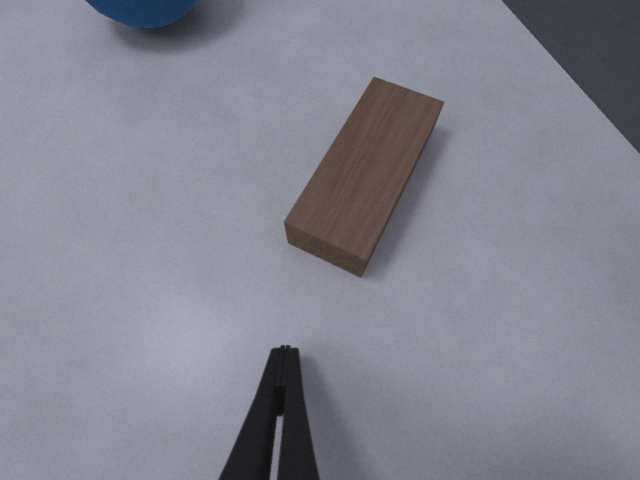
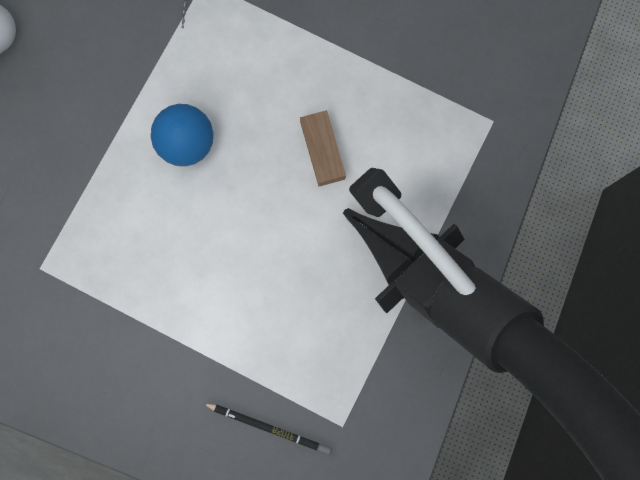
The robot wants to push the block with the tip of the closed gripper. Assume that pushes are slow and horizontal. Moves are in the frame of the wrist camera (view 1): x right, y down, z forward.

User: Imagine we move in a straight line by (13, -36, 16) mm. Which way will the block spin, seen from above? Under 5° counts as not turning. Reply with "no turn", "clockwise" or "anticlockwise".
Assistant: no turn

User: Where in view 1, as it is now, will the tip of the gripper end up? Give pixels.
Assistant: (330, 238)
